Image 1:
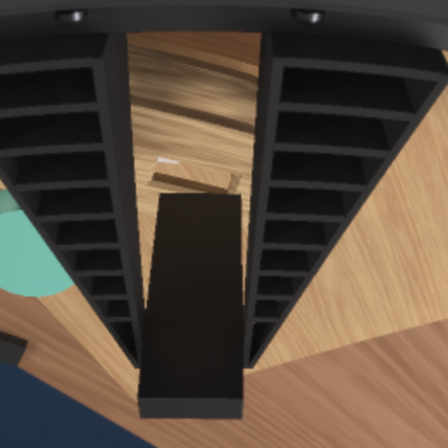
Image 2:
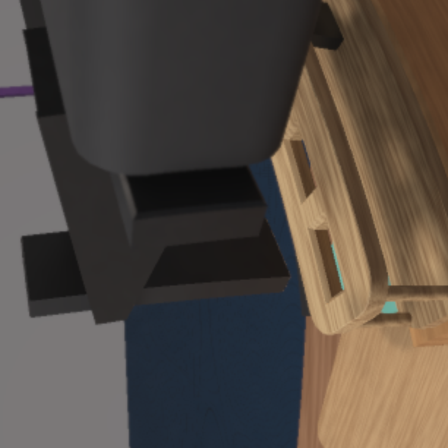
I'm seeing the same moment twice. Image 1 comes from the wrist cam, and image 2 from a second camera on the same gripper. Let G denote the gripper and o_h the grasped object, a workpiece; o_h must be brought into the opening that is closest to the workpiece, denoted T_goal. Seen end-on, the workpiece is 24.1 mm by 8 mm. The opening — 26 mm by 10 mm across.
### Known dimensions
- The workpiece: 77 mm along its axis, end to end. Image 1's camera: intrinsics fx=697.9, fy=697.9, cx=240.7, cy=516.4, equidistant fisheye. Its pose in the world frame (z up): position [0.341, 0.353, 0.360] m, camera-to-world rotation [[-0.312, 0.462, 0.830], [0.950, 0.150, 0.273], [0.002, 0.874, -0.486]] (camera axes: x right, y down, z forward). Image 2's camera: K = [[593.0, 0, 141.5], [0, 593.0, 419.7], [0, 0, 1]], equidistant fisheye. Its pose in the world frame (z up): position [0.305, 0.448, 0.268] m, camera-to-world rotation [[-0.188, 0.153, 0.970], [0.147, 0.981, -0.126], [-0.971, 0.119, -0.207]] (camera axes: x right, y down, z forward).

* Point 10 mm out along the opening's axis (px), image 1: (191, 196)
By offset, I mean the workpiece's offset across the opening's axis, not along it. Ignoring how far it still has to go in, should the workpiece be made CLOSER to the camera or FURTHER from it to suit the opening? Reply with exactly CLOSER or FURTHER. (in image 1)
FURTHER
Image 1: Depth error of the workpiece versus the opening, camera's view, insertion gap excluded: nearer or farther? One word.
nearer
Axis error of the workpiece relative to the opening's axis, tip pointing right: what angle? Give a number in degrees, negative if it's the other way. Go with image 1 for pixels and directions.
-0.5
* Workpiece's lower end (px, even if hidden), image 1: (200, 202)
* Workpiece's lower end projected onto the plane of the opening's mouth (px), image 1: (203, 164)
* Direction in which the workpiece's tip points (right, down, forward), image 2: [0.97, -0.14, 0.18]
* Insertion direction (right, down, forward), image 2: [0.97, -0.12, 0.21]
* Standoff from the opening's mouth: 22.5 mm
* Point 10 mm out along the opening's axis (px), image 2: (299, 258)
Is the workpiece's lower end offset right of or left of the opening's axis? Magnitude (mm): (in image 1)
Right, 2.8 mm
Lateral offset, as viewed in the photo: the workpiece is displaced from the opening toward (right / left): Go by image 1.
Right
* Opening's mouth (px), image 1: (193, 179)
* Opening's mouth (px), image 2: (325, 257)
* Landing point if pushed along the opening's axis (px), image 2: (335, 253)
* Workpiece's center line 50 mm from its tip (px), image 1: (194, 322)
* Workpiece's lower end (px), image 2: (275, 254)
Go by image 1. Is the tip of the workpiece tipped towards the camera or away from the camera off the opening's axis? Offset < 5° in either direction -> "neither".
neither
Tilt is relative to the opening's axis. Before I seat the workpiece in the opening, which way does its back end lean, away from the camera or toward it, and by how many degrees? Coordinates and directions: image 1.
Away from the camera, by 2.0 degrees.
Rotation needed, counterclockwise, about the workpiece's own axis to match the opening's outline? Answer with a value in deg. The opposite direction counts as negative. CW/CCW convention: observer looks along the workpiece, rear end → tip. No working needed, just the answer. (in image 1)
-15.8
